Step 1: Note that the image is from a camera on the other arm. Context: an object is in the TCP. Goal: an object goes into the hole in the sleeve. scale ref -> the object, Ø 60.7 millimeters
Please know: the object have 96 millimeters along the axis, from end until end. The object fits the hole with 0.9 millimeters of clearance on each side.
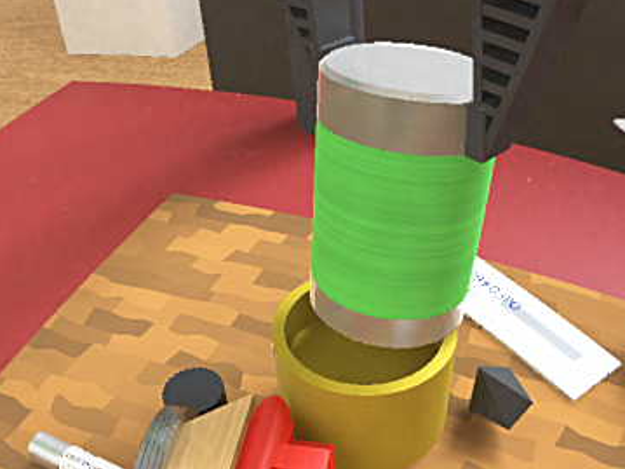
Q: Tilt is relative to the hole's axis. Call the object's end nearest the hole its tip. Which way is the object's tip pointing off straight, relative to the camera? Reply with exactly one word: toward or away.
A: toward
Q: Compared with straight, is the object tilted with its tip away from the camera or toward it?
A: It's tilted with its tip toward the camera.
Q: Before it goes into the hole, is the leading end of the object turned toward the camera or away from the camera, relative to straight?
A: toward
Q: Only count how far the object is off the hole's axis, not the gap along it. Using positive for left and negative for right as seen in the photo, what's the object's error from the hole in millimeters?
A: -8.7 mm
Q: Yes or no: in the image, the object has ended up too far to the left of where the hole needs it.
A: No
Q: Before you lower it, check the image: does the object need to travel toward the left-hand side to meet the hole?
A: Yes
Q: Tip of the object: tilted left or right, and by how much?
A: Left by 5°
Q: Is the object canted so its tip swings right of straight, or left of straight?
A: Left
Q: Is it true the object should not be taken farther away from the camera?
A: Yes
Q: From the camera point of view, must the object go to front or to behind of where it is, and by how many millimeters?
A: To front, 10.0 mm
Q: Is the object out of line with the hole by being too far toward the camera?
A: No
